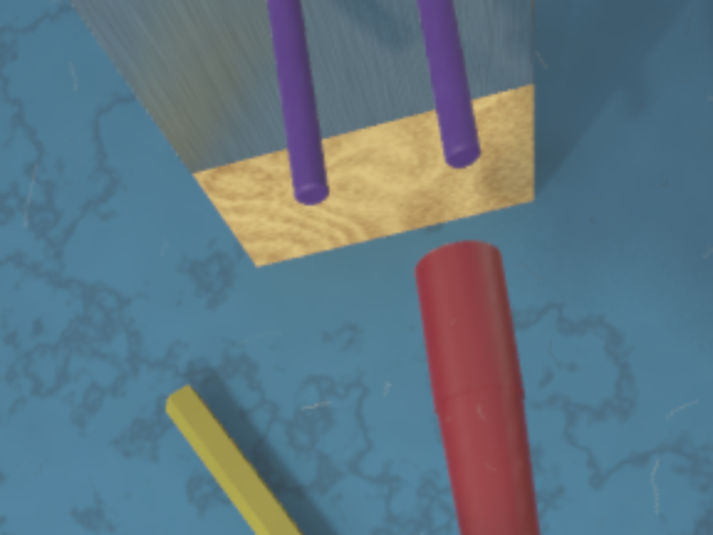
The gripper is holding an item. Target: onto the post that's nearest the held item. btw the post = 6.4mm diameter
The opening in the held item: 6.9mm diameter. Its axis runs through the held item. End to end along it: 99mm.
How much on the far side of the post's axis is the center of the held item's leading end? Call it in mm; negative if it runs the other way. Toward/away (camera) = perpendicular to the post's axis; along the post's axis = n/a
-6

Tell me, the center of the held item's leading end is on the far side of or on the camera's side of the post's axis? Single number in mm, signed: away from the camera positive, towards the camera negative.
-6

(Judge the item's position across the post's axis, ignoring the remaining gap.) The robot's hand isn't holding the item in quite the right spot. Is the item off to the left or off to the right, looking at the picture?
It's off to the left.

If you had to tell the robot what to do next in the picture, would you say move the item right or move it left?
I'd say move it right.
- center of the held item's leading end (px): [457, 263]
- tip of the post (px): [463, 159]
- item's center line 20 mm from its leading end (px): [475, 379]
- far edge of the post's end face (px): [464, 167]
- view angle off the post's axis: 58 degrees
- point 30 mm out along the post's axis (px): [492, 321]

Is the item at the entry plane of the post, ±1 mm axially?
no
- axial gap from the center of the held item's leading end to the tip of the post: 22 mm
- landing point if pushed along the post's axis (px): [436, 143]
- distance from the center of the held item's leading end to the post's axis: 7 mm
